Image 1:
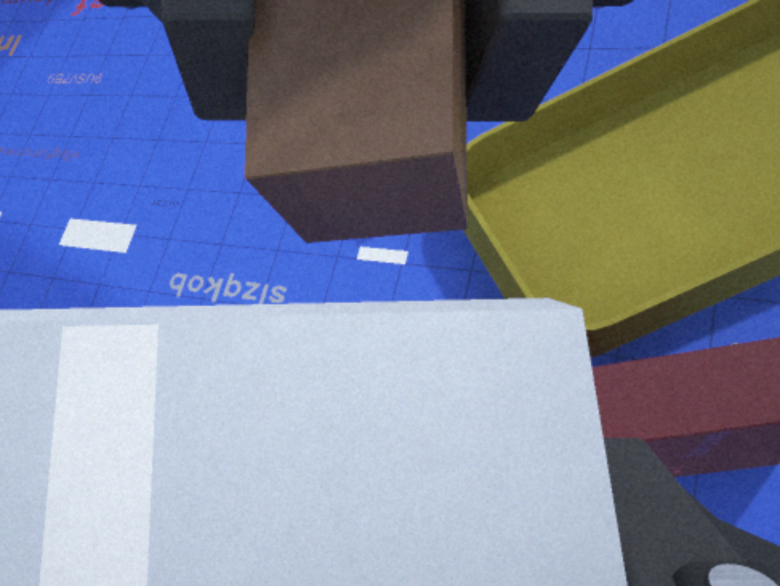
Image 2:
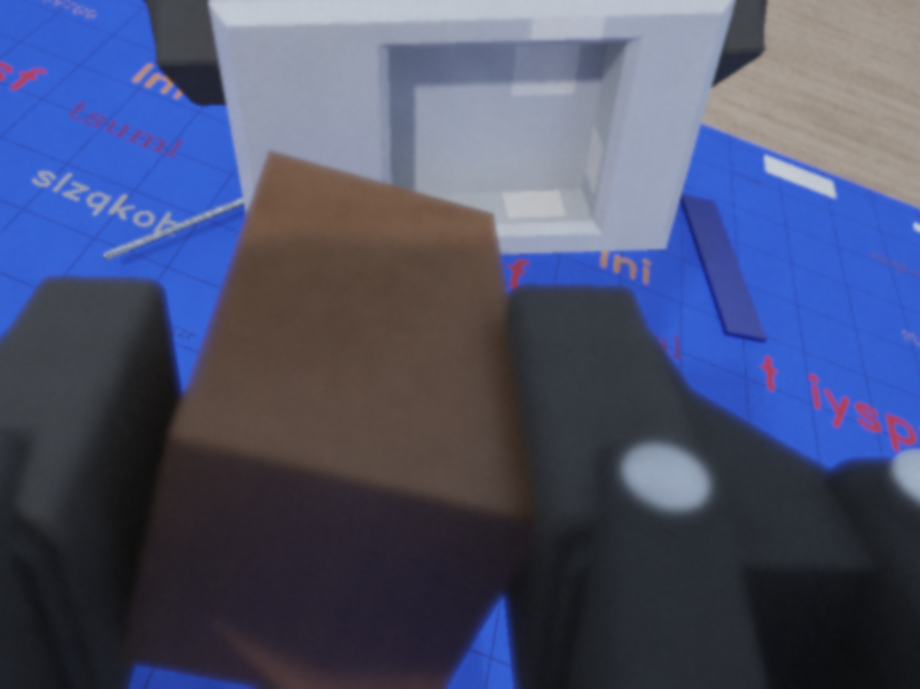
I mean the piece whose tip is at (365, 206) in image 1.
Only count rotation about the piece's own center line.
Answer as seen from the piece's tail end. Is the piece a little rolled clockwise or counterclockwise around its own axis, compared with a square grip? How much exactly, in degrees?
Clockwise, 17°
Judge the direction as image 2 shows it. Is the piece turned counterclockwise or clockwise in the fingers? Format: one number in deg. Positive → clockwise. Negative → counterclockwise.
17
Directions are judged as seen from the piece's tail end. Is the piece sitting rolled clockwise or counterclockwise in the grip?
Clockwise
